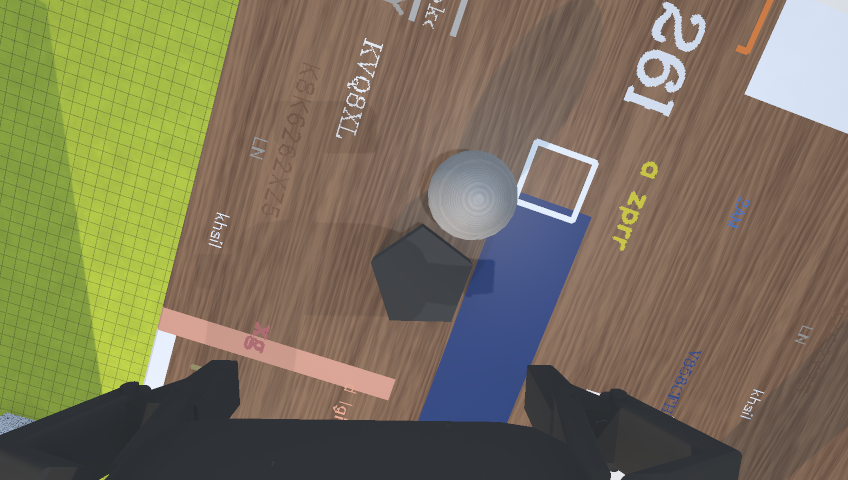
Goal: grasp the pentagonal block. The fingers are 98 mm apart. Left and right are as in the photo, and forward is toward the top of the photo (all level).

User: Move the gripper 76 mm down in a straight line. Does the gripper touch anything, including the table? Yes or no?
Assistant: No
